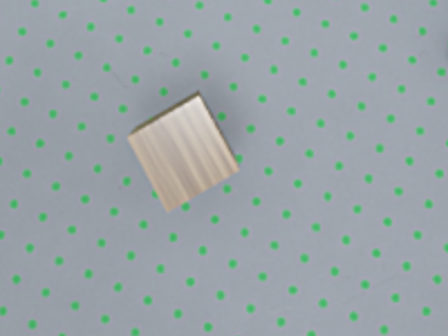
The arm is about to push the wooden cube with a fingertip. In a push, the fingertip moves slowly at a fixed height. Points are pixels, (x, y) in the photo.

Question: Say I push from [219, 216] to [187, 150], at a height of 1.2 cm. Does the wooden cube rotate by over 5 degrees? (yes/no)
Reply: no
